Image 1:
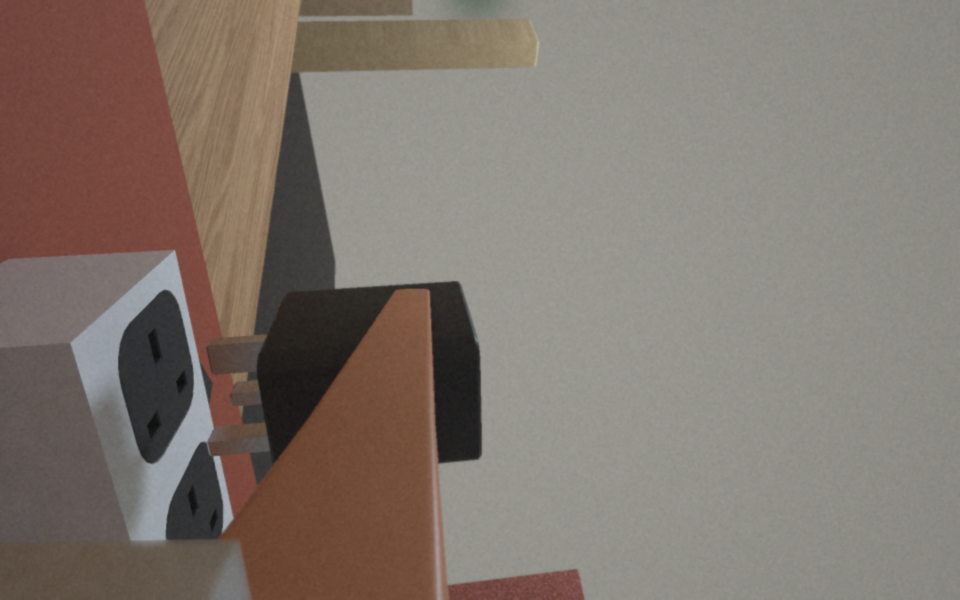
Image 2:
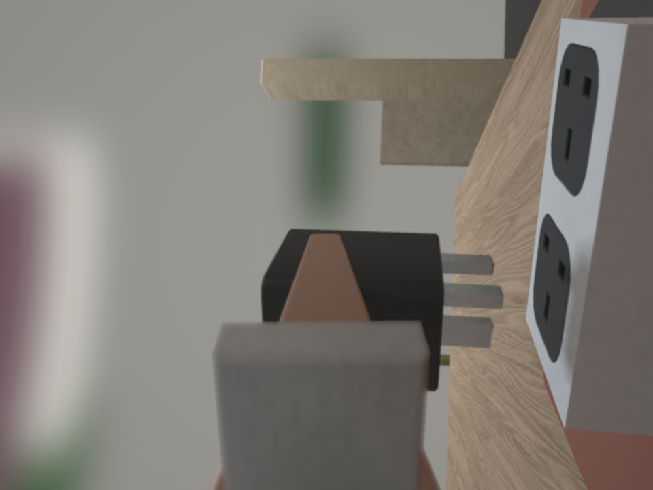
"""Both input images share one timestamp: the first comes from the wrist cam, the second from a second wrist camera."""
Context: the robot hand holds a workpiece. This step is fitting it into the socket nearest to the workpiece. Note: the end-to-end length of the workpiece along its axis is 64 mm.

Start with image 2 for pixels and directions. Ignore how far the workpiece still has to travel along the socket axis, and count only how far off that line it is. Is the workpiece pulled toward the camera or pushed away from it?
pulled
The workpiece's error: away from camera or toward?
Toward the camera.
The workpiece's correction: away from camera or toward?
Away from the camera.
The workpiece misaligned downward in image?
Yes
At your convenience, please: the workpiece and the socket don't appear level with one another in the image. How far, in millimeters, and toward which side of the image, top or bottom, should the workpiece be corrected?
Toward the top, 8.1 mm
